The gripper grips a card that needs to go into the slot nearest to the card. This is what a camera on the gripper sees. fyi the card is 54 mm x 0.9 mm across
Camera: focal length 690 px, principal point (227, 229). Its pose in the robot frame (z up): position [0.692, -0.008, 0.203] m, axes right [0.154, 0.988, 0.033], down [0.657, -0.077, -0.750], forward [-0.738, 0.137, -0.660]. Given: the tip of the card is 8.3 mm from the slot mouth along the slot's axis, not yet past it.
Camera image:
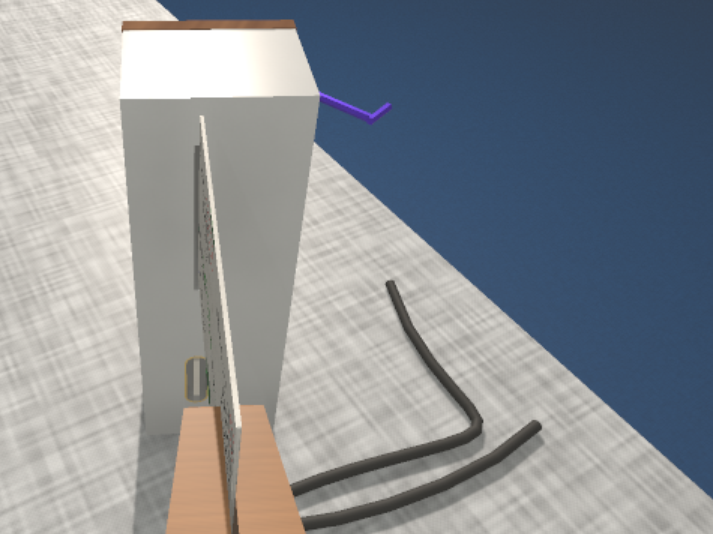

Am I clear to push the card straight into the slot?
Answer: Not yet. Shift the card 1 mm to the left and 15 mm away from the viewer. Then push it straight in.
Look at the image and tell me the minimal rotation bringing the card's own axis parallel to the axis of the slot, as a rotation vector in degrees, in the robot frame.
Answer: [0, 0, 0]
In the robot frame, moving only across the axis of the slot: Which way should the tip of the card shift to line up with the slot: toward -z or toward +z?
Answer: -z
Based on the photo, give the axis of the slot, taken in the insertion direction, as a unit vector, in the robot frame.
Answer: [-1.00, 0.06, 0.00]
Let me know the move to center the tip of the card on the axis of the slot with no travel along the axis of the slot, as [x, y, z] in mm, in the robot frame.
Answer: [0.0, -0.1, -15.1]
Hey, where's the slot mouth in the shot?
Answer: (197, 224)
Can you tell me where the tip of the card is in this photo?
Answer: (200, 202)
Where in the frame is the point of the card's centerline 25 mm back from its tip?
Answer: (207, 268)
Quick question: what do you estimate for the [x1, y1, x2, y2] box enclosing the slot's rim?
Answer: [194, 147, 202, 289]
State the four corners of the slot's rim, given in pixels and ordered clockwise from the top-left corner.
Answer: (194, 147), (202, 147), (200, 289), (194, 289)
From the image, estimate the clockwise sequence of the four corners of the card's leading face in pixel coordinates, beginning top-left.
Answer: (199, 120), (203, 120), (201, 270), (198, 270)
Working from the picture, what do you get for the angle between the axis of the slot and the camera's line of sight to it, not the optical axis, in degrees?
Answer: 41
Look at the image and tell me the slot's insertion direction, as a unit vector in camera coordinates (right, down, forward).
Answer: [-0.09, -0.66, 0.75]
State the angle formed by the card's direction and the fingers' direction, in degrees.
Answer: 2
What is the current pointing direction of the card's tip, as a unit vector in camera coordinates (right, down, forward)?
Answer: [-0.09, -0.66, 0.75]
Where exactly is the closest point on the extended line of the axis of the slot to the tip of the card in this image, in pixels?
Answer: (199, 244)
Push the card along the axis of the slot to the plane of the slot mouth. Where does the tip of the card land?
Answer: (198, 183)
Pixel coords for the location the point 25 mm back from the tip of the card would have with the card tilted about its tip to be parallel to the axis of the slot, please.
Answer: (207, 268)
